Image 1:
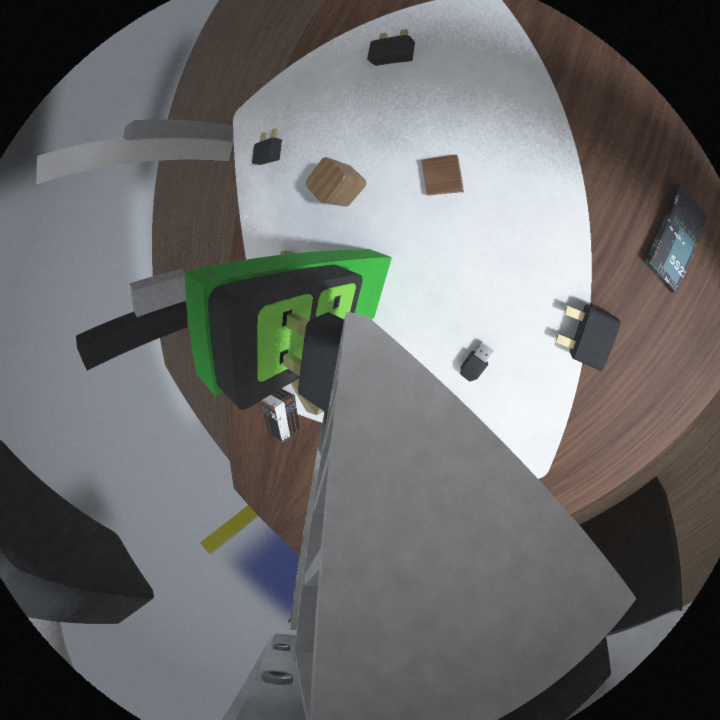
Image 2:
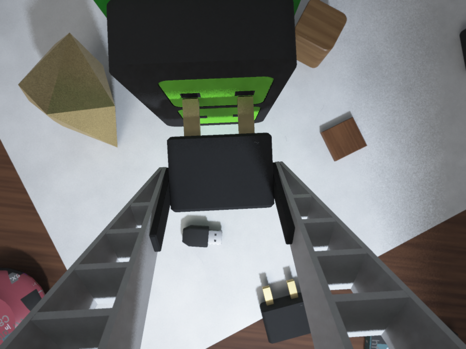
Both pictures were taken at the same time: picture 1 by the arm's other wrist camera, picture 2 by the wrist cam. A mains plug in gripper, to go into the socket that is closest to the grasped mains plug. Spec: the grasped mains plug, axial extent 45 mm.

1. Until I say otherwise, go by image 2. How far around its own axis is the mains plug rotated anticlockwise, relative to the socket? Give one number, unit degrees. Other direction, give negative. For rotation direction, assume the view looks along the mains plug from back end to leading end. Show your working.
Across its leading end, its midline runs from [182, 99] to [252, 96]
Matched to the socket, that would run from [182, 99] to [252, 96]
So it's rolled about 0°
=> 0
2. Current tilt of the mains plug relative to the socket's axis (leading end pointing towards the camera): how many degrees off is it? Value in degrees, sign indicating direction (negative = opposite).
3
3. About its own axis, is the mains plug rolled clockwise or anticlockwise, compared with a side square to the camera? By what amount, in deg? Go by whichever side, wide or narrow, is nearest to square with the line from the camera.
1° anticlockwise
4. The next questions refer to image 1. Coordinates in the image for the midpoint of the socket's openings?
[285, 338]
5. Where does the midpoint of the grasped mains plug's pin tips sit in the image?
[287, 339]
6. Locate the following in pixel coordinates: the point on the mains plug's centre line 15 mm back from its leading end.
[310, 353]
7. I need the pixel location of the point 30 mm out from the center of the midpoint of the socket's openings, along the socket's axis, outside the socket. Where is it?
[332, 369]
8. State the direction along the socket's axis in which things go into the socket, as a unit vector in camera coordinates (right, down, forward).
[-0.79, -0.49, 0.36]
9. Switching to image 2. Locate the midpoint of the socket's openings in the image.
[217, 94]
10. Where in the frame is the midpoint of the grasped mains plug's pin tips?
[217, 97]
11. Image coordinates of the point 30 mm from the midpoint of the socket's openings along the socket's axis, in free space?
[221, 168]
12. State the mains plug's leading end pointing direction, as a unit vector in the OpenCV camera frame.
[-0.05, -1.00, -0.04]
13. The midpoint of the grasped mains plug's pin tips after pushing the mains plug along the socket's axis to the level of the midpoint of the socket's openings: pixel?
[217, 94]
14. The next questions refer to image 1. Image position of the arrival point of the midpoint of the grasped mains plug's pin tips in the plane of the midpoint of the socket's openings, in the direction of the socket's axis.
[285, 338]
